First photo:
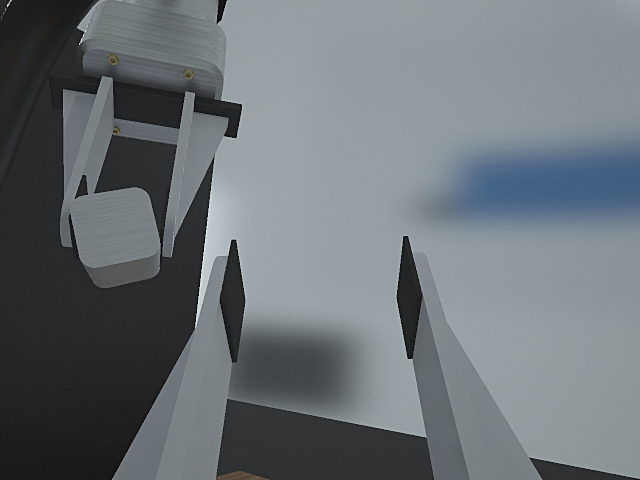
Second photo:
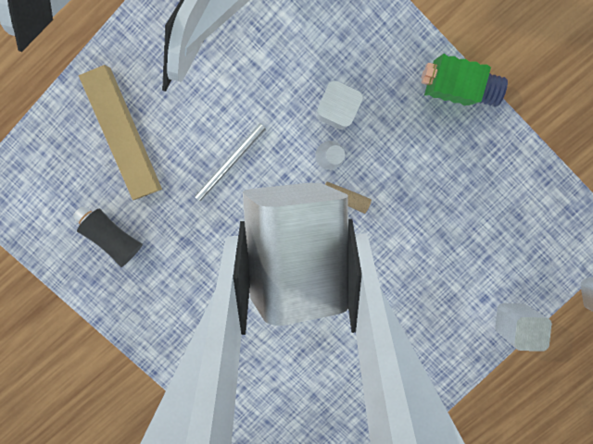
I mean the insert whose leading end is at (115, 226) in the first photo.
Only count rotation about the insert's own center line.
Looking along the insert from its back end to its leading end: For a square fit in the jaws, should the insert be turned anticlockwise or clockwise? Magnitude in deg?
anticlockwise, 19°

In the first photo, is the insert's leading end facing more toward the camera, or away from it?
toward

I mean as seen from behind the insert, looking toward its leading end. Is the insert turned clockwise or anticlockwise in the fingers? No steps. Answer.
clockwise

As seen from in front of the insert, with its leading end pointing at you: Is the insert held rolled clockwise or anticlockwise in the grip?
anticlockwise
